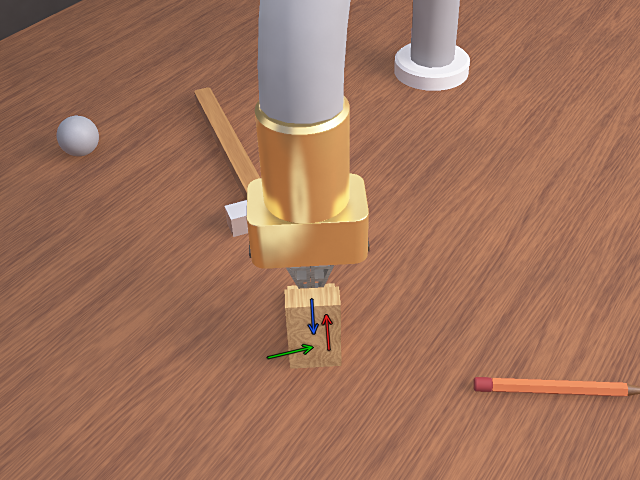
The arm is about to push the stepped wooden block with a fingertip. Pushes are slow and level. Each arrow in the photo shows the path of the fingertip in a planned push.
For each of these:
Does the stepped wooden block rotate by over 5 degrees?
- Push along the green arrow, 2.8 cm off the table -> No
